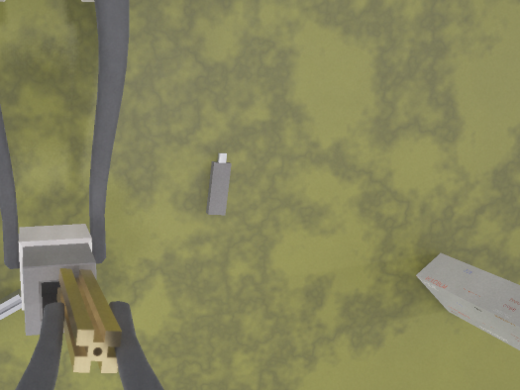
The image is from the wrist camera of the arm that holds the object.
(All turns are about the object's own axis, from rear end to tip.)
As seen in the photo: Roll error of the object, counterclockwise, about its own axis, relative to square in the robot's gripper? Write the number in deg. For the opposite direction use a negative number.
-7
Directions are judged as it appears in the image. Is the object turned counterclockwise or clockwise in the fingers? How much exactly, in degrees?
Clockwise, 7°
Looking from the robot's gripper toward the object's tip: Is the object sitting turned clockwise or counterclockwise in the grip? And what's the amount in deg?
Clockwise, 7°
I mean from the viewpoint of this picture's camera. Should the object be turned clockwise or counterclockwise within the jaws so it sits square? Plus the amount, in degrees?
Counterclockwise, 7°
